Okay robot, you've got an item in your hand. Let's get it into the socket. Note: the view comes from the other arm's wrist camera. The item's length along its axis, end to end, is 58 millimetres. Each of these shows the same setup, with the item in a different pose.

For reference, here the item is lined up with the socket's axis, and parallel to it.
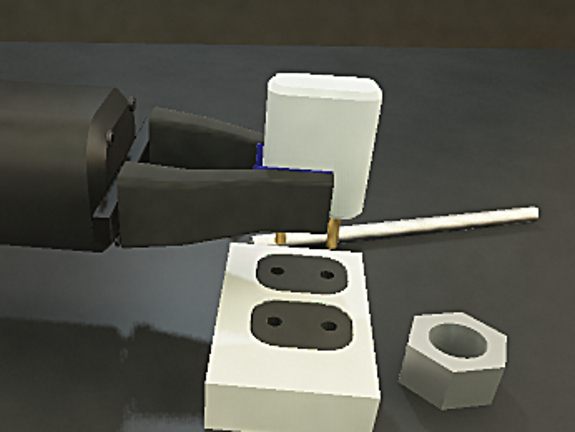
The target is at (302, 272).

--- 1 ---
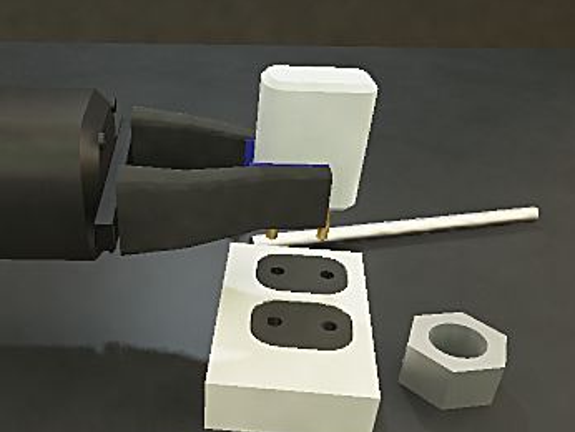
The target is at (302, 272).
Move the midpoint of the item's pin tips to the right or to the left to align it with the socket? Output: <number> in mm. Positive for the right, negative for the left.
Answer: 4
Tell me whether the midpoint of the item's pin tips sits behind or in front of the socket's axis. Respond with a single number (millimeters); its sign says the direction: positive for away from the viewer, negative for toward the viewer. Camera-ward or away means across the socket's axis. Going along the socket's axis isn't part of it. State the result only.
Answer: 0
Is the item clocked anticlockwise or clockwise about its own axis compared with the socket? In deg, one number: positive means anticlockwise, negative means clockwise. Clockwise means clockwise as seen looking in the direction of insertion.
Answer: 11
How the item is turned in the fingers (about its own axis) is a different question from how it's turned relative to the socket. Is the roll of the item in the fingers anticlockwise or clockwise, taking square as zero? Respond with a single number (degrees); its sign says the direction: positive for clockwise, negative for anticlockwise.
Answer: -4
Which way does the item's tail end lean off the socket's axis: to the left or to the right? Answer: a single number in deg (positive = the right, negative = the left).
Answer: 2

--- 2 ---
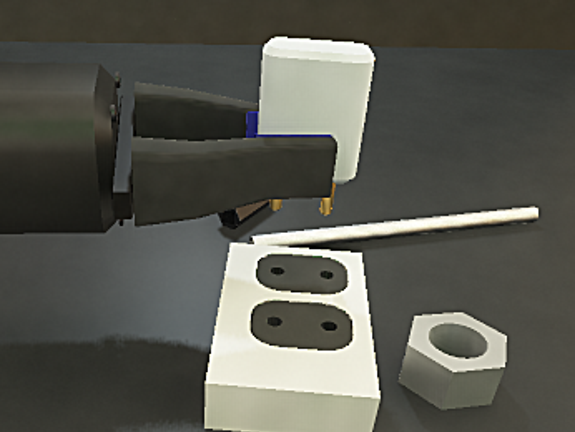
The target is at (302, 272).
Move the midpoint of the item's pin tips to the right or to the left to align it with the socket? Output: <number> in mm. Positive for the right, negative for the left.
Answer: 3
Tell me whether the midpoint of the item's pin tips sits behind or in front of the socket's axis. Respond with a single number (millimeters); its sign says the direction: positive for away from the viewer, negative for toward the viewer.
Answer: 12
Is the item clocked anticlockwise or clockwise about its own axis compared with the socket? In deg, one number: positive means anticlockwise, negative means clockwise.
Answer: -1
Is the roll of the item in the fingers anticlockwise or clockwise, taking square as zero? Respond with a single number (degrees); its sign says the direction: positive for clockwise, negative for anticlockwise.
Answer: 12
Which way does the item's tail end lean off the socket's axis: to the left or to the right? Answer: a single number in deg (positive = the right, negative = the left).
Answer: 0

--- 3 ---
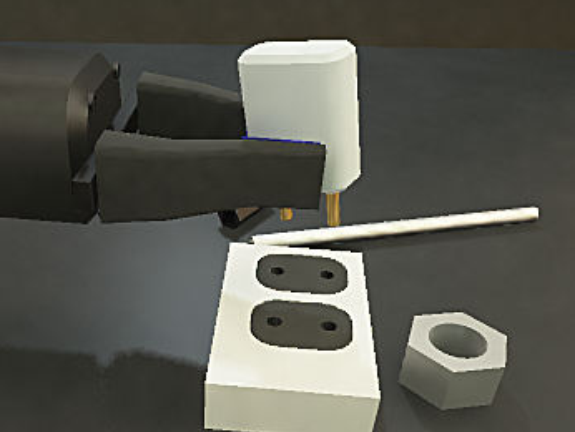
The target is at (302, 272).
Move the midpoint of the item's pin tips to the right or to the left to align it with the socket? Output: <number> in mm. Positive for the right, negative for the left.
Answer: -1
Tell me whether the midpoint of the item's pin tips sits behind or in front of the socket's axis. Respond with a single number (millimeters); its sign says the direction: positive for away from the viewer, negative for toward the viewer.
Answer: -3
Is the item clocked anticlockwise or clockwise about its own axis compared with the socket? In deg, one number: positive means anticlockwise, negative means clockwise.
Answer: -27
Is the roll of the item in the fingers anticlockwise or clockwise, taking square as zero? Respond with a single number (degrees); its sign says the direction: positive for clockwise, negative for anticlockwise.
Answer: 27
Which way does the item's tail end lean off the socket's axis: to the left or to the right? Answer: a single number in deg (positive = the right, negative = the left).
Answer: -11

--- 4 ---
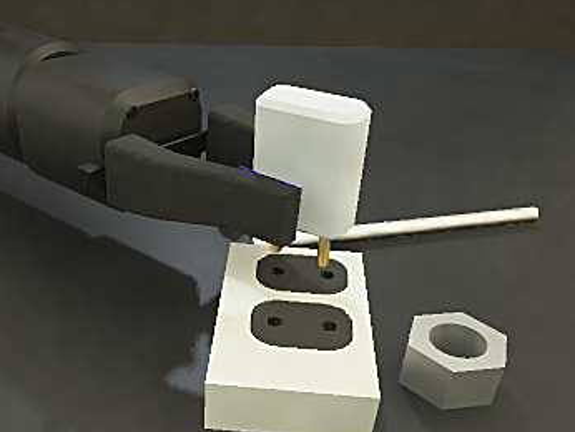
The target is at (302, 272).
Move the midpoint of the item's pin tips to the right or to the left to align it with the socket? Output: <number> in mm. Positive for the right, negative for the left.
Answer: 2
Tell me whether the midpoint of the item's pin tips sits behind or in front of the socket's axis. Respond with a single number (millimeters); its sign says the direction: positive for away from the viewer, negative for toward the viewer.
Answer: -3
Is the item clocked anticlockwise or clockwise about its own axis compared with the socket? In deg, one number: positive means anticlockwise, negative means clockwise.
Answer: -24
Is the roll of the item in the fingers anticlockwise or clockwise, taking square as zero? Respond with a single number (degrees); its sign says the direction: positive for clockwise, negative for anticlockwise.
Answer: -10
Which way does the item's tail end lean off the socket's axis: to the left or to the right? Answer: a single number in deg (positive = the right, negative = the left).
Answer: -1

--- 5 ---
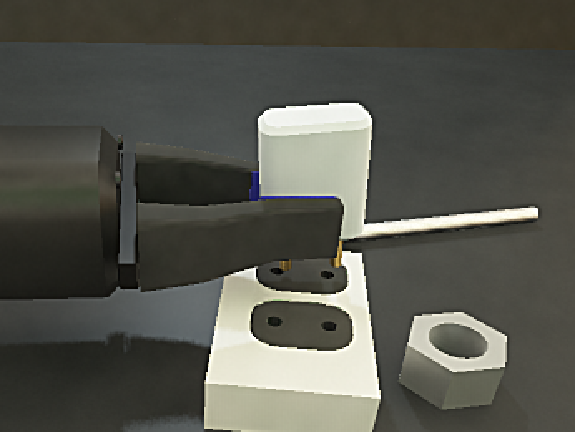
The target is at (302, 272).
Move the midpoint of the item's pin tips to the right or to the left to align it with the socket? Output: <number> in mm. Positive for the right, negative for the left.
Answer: -3
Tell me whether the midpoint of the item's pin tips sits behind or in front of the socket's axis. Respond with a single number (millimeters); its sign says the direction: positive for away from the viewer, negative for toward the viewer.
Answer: -1
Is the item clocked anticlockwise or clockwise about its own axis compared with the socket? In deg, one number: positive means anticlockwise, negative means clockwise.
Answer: 8
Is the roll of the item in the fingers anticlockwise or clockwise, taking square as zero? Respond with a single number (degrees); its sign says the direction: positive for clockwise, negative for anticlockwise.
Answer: 4
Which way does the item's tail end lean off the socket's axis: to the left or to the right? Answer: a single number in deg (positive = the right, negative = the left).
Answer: -5

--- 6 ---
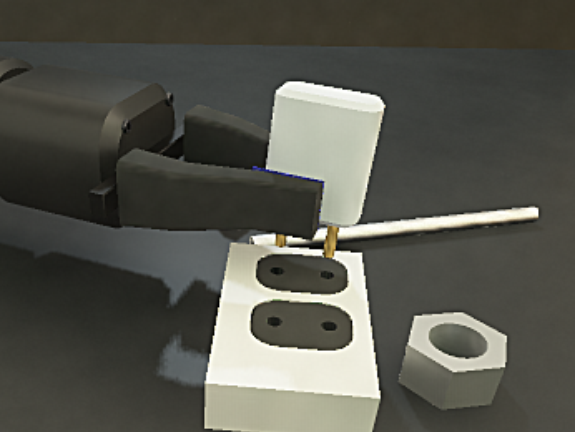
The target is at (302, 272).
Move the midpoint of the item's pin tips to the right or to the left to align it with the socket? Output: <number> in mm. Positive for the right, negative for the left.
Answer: 0
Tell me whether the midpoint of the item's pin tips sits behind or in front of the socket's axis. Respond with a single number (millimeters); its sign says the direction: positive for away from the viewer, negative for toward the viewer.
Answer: 5
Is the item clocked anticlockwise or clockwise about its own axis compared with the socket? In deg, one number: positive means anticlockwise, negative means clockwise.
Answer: -14
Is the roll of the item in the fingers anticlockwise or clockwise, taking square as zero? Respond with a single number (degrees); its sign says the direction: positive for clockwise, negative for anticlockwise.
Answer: -3
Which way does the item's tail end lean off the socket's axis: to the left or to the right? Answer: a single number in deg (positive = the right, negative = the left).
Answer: 3

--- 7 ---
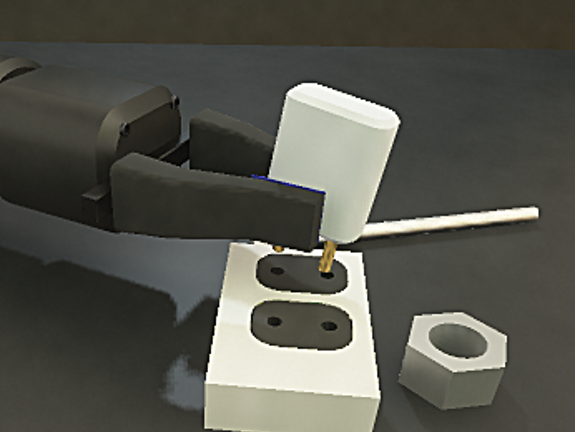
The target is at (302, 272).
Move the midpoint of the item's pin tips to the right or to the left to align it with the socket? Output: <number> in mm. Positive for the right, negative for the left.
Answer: 1
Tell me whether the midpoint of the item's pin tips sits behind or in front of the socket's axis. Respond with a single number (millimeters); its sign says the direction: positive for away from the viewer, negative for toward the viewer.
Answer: -6
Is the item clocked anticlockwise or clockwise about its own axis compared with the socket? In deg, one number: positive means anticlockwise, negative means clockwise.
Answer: -25
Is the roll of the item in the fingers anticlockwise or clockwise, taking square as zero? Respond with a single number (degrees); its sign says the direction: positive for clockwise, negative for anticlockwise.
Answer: 4
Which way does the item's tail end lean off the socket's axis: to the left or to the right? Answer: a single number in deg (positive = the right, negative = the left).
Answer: 8
